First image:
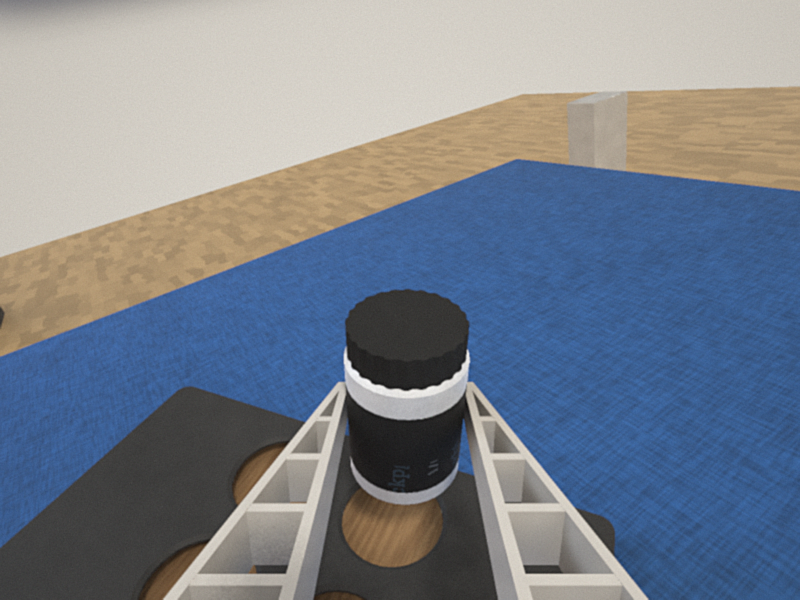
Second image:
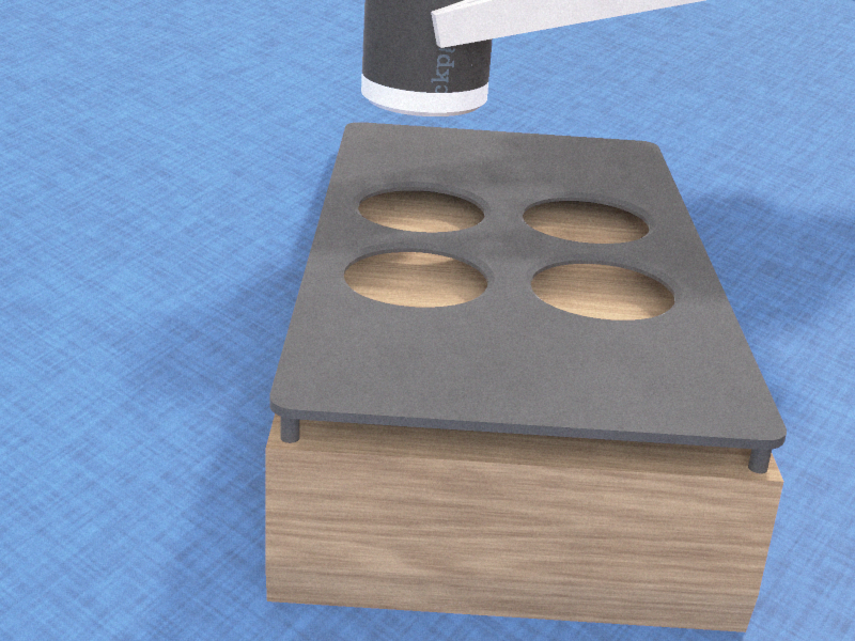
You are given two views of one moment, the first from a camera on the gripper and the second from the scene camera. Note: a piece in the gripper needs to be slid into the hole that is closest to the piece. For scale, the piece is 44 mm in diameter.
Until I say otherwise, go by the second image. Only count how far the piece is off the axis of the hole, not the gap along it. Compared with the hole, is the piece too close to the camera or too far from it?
Too far
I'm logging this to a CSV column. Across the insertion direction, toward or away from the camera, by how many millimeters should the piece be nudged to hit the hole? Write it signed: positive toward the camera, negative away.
4.8
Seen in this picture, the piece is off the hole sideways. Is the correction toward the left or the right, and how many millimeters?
Toward the right, 1.5 mm
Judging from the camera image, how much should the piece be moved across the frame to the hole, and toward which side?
1.5 mm toward the right
